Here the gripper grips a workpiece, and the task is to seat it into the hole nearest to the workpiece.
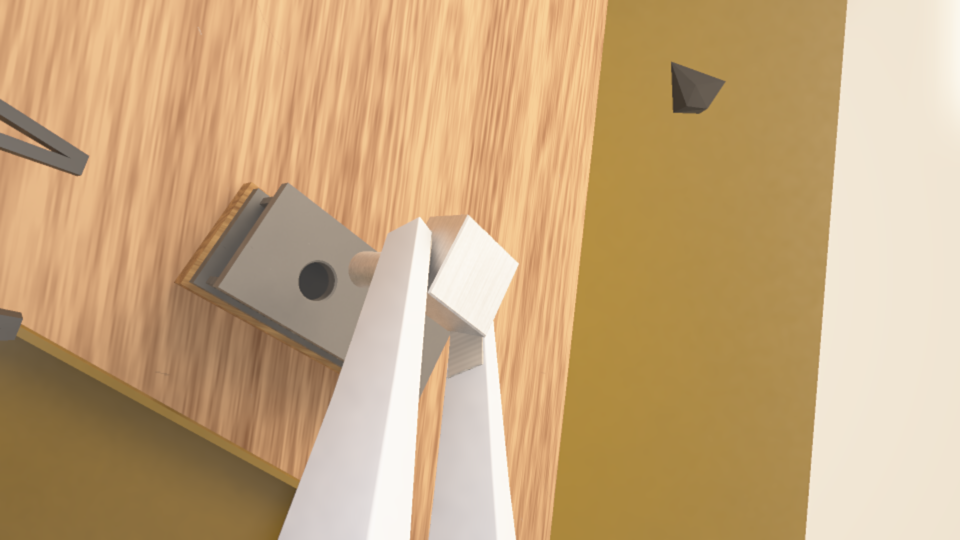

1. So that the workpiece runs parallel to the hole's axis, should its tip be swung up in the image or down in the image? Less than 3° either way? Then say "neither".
neither

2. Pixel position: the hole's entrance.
(317, 281)

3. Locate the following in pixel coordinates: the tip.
(364, 269)

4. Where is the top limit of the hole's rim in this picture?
(319, 262)

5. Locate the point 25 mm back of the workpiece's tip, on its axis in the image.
(409, 272)

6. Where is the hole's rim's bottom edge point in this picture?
(316, 301)

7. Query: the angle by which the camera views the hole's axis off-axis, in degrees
27

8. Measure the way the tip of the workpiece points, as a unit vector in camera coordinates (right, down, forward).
[-0.69, -0.04, 0.73]

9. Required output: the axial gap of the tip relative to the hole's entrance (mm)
29.3

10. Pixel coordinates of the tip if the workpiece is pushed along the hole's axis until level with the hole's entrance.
(322, 267)

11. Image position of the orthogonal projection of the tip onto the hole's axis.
(360, 286)

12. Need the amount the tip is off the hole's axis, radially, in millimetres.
5.5
